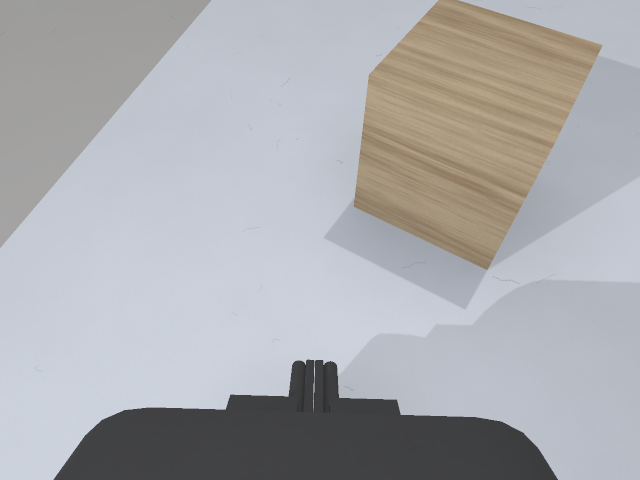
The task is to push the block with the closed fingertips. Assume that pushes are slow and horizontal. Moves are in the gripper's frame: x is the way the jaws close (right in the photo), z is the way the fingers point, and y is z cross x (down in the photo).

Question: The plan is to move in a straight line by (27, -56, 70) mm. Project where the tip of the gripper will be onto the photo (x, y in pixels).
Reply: (395, 152)

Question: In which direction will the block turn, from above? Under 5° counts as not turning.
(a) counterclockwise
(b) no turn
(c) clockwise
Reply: c

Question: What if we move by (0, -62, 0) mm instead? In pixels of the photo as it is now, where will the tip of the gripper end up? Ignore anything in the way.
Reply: (321, 150)
